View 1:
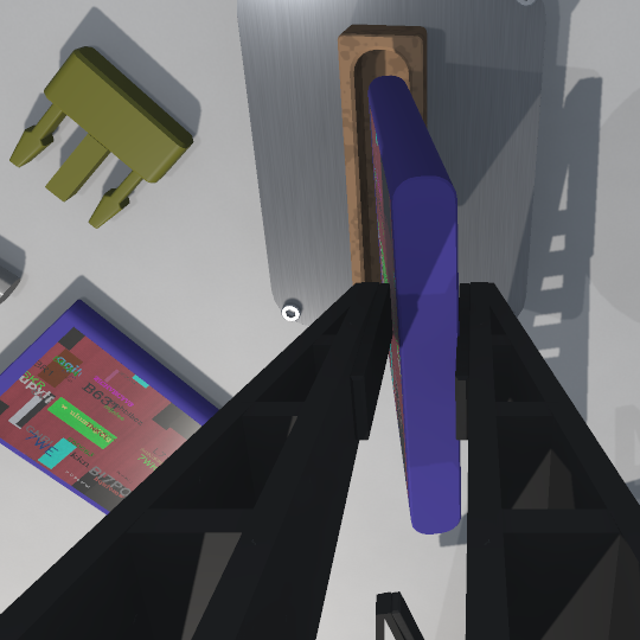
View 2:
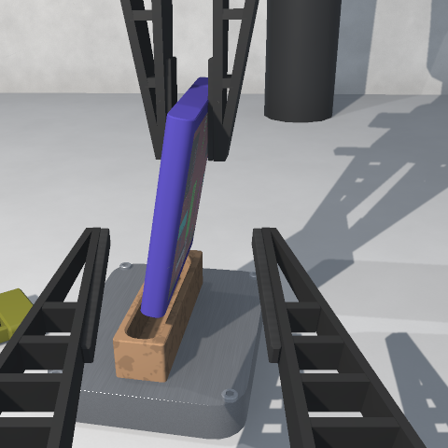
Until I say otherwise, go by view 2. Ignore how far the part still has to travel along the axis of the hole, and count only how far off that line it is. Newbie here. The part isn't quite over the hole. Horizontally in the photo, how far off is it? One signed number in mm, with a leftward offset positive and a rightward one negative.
-2.9 mm
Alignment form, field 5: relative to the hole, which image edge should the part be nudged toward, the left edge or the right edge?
Left edge
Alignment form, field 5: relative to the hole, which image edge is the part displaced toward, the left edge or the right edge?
Right edge
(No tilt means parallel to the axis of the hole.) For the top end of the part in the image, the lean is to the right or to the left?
right
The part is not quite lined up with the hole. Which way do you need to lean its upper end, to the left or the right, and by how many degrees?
To the left, 10°
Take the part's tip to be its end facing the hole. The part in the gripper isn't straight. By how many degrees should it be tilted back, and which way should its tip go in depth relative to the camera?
2°, tip toward the camera
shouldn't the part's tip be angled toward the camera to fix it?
yes
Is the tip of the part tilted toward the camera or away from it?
away
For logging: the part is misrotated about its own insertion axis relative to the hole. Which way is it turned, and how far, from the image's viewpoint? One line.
counterclockwise 2 degrees
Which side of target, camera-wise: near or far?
Near.
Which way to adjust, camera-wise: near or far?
Far.
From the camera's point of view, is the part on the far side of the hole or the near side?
The near side
